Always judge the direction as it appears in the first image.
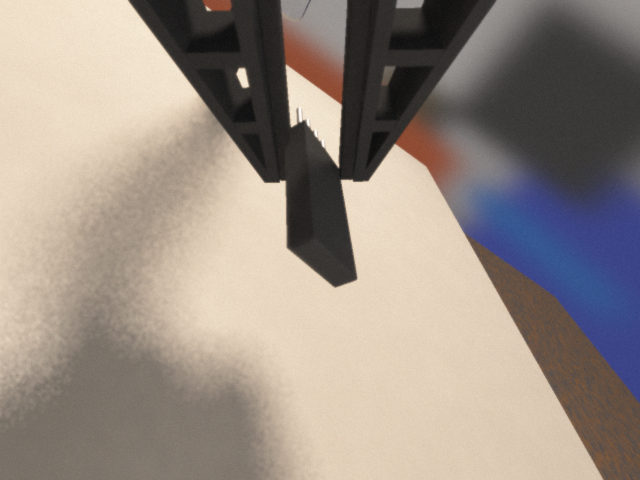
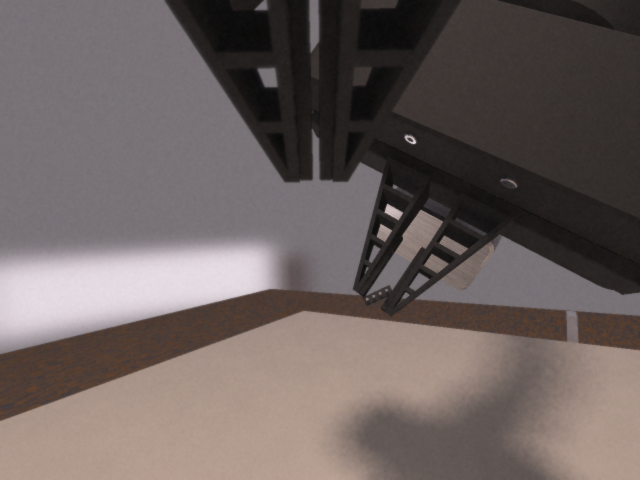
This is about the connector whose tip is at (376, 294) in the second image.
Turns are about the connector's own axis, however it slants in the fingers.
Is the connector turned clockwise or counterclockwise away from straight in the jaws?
counterclockwise

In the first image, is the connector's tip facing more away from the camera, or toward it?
away

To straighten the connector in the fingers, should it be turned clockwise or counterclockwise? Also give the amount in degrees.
clockwise, 30.3 degrees
